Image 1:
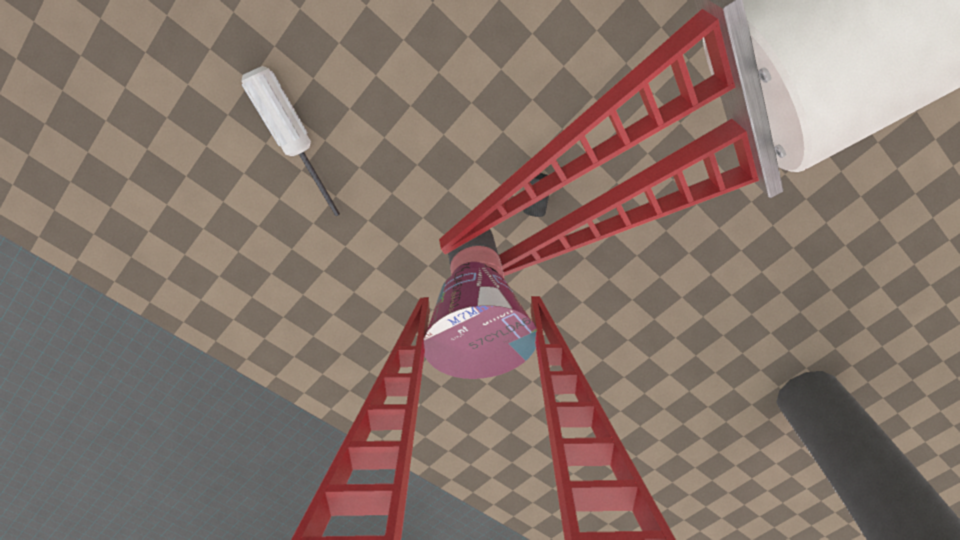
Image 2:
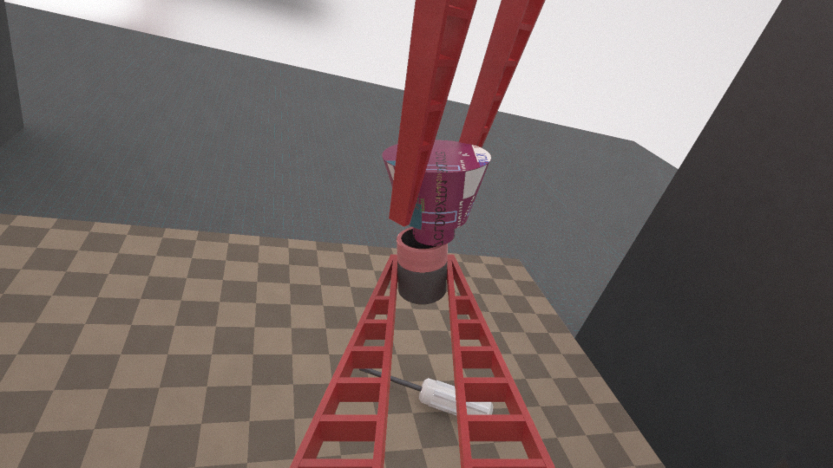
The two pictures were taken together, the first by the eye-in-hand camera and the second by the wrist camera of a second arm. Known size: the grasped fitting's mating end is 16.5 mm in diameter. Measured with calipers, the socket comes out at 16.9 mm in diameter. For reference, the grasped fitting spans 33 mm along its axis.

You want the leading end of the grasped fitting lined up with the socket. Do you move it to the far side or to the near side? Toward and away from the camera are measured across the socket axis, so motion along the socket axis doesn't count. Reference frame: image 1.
Far side
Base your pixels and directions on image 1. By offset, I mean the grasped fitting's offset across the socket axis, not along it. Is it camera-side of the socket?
Yes.
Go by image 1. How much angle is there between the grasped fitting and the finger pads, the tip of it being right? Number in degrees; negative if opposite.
-5
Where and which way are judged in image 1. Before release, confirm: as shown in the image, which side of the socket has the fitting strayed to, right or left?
Left
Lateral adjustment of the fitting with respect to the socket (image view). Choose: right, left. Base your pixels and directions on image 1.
Right
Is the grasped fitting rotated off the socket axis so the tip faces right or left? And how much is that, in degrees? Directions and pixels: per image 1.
3° right
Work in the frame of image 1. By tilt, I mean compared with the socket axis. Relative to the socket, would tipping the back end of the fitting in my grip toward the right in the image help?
Yes
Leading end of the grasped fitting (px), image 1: (472, 276)
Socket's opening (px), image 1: (478, 281)
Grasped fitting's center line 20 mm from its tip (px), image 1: (477, 315)
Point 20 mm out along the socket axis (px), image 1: (487, 319)
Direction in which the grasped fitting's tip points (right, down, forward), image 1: [-0.11, -0.68, 0.72]
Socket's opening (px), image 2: (422, 237)
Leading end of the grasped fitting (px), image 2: (433, 236)
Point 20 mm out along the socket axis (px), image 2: (422, 191)
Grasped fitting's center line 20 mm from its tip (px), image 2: (435, 188)
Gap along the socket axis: 0.6 mm
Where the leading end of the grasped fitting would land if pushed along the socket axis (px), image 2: (433, 237)
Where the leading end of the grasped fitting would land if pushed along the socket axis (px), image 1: (472, 275)
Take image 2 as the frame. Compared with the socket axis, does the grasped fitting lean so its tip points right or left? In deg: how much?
1° left
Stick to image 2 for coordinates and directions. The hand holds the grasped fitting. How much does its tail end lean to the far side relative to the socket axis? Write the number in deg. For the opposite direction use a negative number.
3
